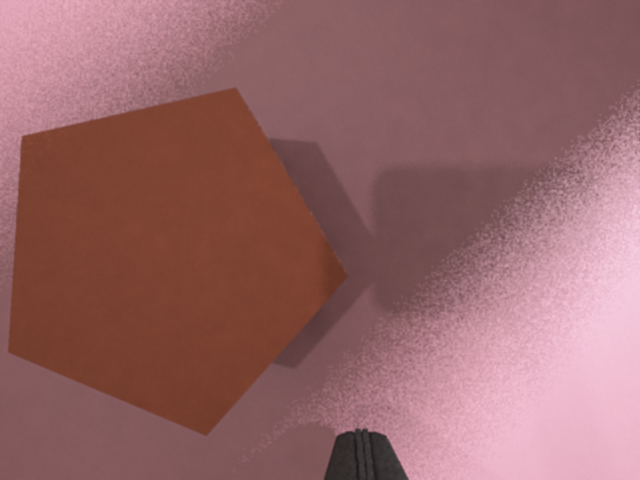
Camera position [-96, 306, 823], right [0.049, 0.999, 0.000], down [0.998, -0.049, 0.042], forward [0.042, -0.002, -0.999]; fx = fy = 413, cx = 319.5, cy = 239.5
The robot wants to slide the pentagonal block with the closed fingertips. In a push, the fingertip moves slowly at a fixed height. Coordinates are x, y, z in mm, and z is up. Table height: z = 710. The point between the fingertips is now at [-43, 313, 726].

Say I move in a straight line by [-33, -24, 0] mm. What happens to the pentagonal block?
It slides along with almost no turn.

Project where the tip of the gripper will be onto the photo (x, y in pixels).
[252, 313]

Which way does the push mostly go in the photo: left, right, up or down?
up
